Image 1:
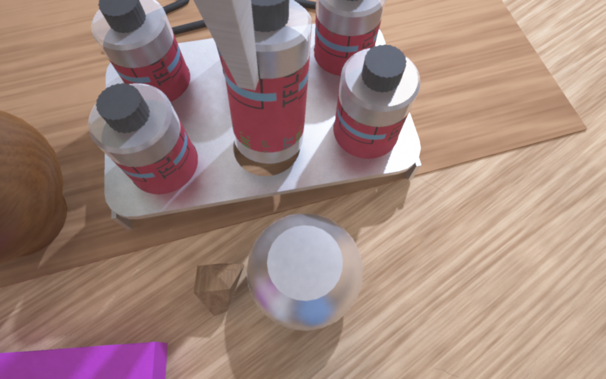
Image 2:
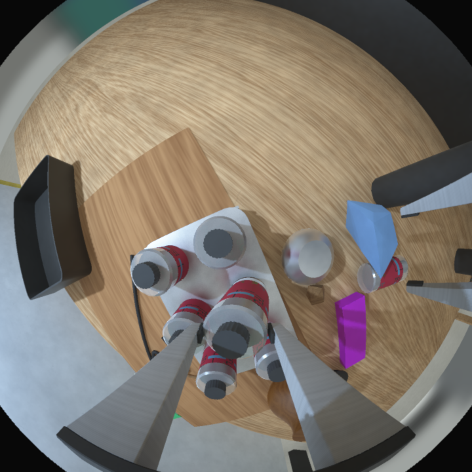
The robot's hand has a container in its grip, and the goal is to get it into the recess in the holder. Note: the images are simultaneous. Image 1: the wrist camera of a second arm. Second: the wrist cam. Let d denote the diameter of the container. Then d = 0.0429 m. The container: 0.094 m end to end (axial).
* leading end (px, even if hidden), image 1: (269, 138)
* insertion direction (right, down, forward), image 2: [0.00, 0.00, 1.00]
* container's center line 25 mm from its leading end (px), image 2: (245, 304)
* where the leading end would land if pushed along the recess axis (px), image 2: (248, 293)
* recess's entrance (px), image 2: (248, 295)
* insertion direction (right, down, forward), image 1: [0.00, 0.39, 0.92]
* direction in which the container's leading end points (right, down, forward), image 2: [0.19, 0.01, 0.98]
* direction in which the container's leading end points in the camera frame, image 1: [-0.05, 0.55, 0.83]
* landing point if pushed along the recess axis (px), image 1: (270, 146)
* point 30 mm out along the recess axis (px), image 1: (262, 120)
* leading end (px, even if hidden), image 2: (248, 296)
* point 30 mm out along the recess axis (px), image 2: (250, 305)

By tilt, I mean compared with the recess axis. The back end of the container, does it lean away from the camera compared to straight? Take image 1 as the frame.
Yes
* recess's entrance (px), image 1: (266, 145)
